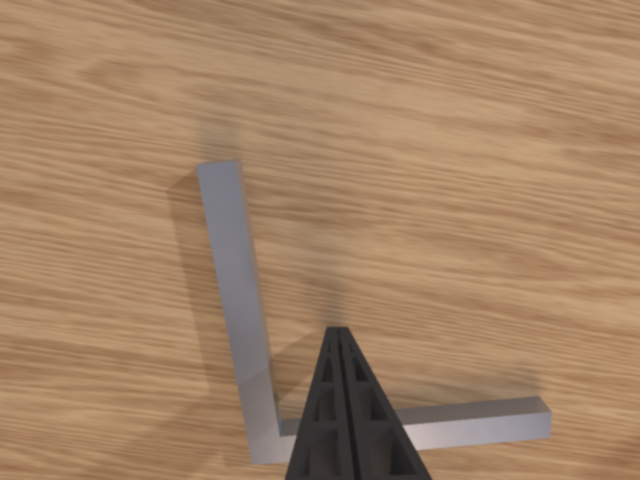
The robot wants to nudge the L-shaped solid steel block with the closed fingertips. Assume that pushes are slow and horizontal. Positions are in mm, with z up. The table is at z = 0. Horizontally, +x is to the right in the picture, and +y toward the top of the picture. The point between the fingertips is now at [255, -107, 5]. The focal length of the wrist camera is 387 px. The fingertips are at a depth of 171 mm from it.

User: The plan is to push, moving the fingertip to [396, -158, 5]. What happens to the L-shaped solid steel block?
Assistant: It slides along with almost no turn.

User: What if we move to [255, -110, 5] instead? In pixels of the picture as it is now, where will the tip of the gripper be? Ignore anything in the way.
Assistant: [336, 346]

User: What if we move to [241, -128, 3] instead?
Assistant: [306, 377]
